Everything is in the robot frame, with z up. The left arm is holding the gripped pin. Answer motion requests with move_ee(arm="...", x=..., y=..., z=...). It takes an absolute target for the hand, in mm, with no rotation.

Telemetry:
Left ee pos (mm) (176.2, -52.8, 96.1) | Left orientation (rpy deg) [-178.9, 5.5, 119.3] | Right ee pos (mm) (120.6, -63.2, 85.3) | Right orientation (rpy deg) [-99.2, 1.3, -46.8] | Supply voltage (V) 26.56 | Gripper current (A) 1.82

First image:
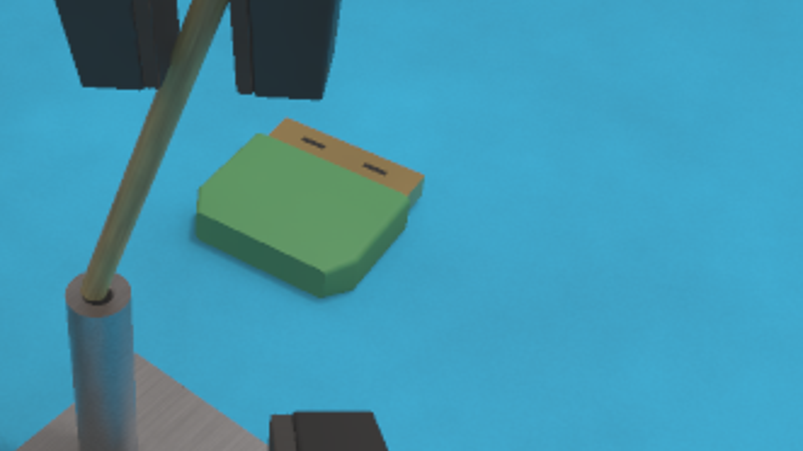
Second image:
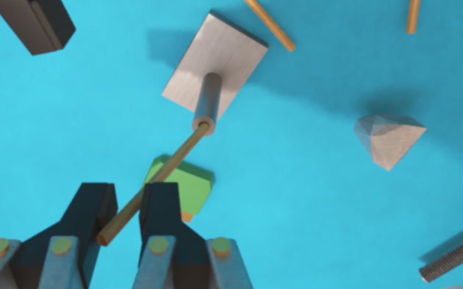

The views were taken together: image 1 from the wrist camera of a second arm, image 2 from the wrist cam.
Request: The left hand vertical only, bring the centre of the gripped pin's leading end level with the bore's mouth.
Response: move_ee(arm="left", x=176.2, y=-52.8, z=95.4)
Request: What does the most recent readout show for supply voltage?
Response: 26.56 V
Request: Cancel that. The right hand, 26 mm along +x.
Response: move_ee(arm="right", x=146.6, y=-63.2, z=85.3)
